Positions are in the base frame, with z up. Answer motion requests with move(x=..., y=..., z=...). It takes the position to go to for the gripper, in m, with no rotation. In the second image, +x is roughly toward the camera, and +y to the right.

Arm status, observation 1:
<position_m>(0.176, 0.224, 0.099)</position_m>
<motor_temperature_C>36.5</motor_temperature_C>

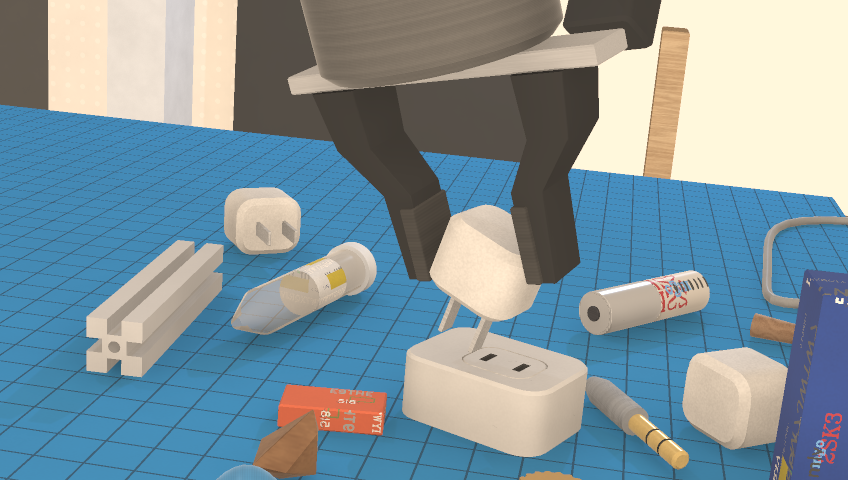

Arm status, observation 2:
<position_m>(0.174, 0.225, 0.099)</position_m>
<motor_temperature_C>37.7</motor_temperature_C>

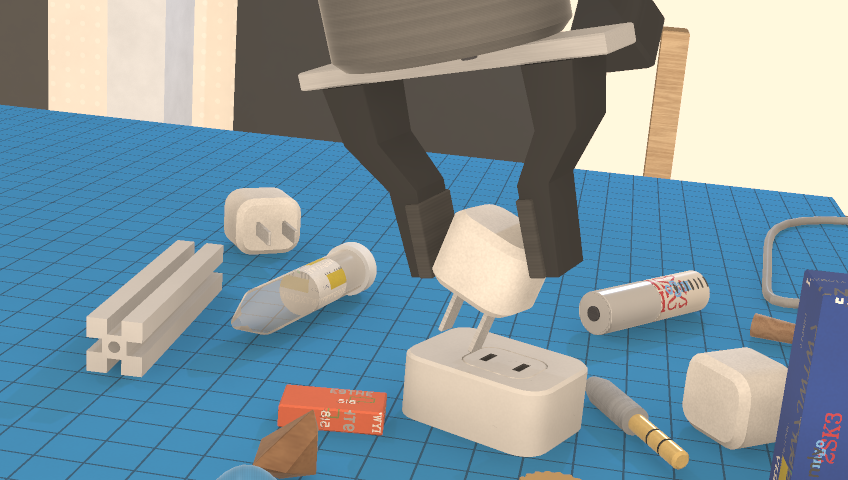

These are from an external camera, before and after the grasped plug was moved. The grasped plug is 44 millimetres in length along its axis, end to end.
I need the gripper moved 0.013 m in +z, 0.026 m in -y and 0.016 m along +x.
move(x=0.190, y=0.199, z=0.112)
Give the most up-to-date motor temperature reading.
37.7 C
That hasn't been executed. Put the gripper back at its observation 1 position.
move(x=0.176, y=0.224, z=0.099)
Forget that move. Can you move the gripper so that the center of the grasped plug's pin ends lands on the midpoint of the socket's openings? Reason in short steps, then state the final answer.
Now at (0.174, 0.225, 0.099)
Move by (0.000, 0.016, -0.007)
x: 0.174 + 0.000 = 0.174
y: 0.225 + 0.016 = 0.241
z: 0.099 - 0.007 = 0.092
Final answer: move(x=0.174, y=0.241, z=0.092)
